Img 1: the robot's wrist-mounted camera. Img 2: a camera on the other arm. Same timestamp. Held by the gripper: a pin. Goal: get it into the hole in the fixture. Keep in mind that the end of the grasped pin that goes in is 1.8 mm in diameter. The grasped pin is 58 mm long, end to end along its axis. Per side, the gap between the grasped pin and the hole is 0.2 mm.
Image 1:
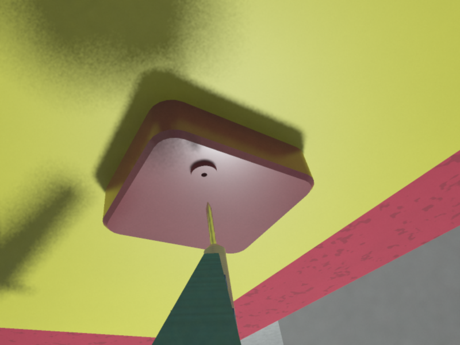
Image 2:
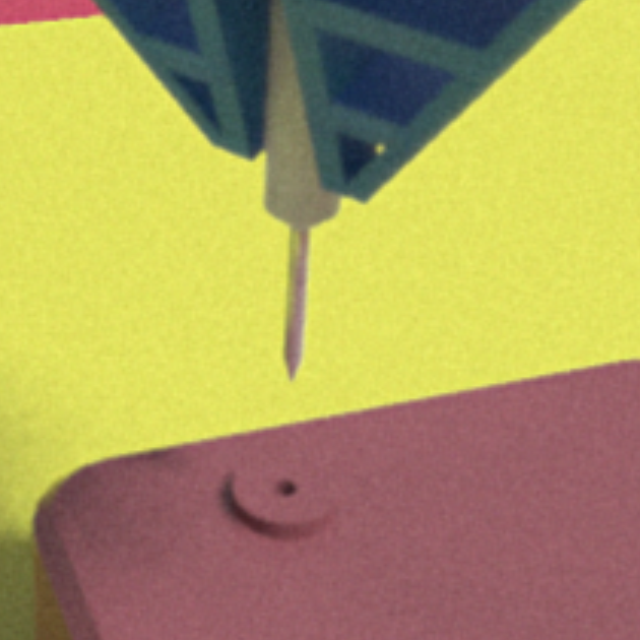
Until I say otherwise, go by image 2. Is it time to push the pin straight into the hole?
Yes. It's lined up and straight, so guide it straight in.
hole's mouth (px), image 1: (204, 174)
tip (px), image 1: (207, 201)
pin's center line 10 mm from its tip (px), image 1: (211, 228)
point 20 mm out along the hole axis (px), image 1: (210, 223)
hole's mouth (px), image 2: (285, 488)
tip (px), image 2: (291, 381)
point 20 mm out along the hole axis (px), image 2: (296, 302)
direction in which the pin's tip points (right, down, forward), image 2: [0.00, 0.86, 0.51]
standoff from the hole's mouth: 11.7 mm
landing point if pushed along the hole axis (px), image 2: (284, 488)
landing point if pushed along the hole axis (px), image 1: (204, 174)
